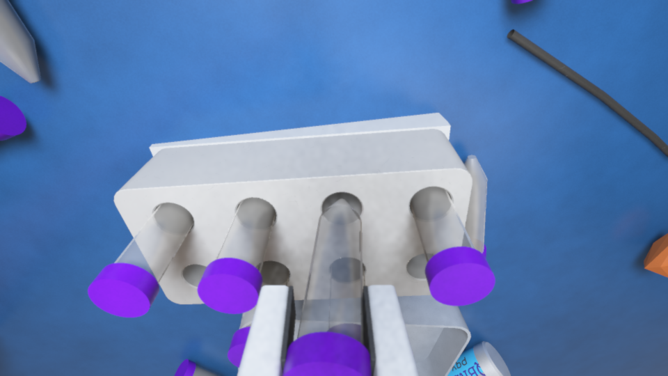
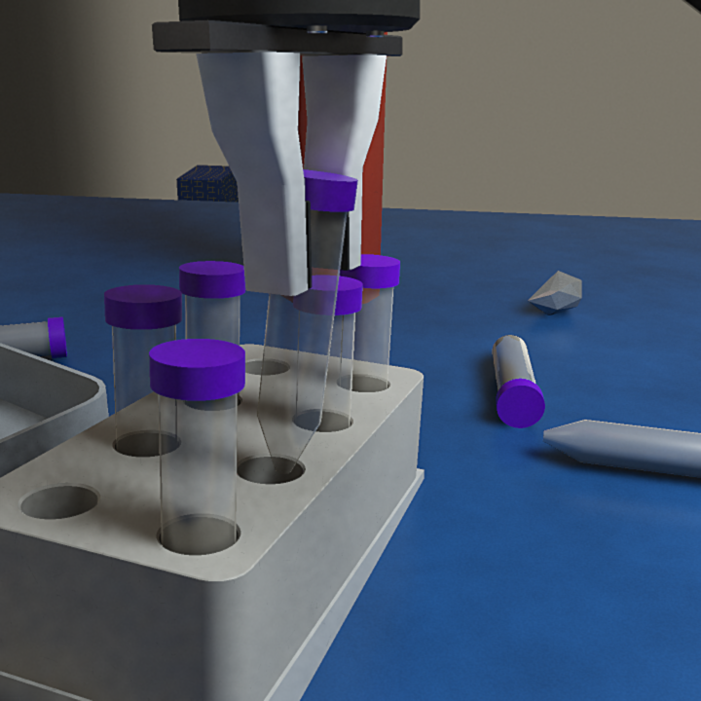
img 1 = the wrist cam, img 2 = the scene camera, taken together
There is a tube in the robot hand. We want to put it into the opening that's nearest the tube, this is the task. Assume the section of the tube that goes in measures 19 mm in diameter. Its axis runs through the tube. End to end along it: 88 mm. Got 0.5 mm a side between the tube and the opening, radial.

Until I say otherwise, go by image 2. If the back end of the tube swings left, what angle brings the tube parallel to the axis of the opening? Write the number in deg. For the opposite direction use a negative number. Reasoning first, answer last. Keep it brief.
Tip at (283, 470)
50 mm back along its center line: (301, 310)
If it were straight, that would be at (287, 309)
The difference has a component of 14.0 px right
At about 3.53 px/mm, that's 14.0 / 3.53 = 4.0 mm
Its back end leans asin(4.0 / 50) = 5° that way, so its tip points left
Final answer: 5

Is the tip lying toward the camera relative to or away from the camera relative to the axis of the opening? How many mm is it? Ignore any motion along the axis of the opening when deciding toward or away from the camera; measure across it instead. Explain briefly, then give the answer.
Image 2: tip at (283, 470), opening at (270, 468)
Image 1: tip at (341, 203), opening at (341, 209)
Let g be the gap along the axis, d the offset away from image 2's camera, and s the offset to the right in image 2
s ≈ 3.9 mm
In image 2 it looks -0.6 mm out along the axis: 0.9 g + 0.43 d = -0.6
In image 1 it looks 0.0 mm across the axis (right is positive): -0.88 d - 0.47 s = 0.0
Solving: g = 0.3 mm, d = -2.1 mm
Final answer: Toward, 2.1 mm

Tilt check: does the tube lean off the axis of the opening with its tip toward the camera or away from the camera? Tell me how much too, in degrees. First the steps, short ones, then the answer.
Tip at (283, 470)
50 mm back along its center line: (301, 310)
If it were straight, that would be at (287, 309)
The difference has a component of 0.5 px away from the camera
At about 0.9 px/mm, that's 0.5 / 0.9 = 0.6 mm
Its back end leans asin(0.6 / 50) = 1° that way, so its tip points toward the camera
Final answer: Toward, 1°
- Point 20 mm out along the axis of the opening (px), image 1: (342, 237)
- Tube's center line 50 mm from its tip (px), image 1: (335, 278)
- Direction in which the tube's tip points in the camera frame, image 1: [0.07, -0.49, 0.87]
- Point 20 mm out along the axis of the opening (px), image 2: (271, 406)
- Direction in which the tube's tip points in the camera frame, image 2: [-0.12, 0.95, 0.28]
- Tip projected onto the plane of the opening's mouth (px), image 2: (283, 471)
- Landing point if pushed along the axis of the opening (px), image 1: (341, 202)
